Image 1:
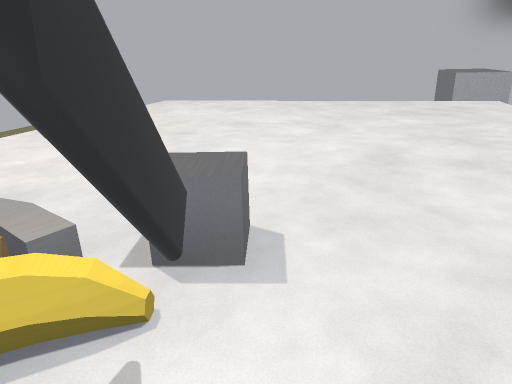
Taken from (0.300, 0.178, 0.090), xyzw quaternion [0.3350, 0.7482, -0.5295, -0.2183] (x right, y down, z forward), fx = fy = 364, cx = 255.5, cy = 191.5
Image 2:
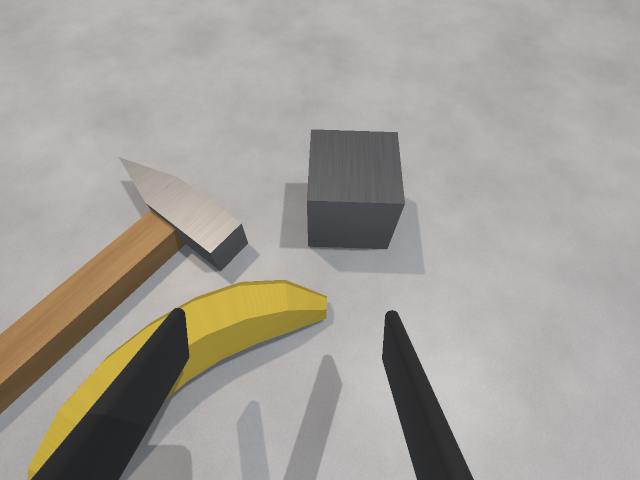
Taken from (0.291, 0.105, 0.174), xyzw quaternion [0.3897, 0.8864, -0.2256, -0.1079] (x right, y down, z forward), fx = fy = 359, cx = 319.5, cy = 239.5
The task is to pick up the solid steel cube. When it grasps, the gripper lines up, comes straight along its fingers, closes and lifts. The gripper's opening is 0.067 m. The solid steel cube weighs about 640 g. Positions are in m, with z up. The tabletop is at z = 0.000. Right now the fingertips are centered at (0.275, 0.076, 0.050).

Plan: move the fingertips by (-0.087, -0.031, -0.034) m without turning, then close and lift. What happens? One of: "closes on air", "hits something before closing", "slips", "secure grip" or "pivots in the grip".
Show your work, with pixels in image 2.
Open fingertips: (300, 192) and (423, 194)
Their height above the table: 0.016 m
Way in: clear.
The fingers overlap it by 0.037 m from their tips.
Width at the pads: 0.043 m
Once gripped, the pads press on it head-on.
Weight: about 640 g
Center of mass: (350, 191)
The pads can hold that.
Answer: secure grip

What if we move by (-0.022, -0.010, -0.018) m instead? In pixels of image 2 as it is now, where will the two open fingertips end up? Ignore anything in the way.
(229, 290) and (389, 292)

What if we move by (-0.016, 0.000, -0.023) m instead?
(236, 319) and (396, 321)

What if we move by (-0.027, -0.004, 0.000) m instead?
(241, 273) and (419, 275)

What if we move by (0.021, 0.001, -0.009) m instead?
(148, 387) and (343, 389)

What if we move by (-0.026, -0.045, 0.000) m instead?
(172, 213) and (335, 215)

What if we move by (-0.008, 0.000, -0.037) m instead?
(228, 342) and (379, 343)

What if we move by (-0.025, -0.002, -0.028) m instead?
(250, 304) and (402, 306)
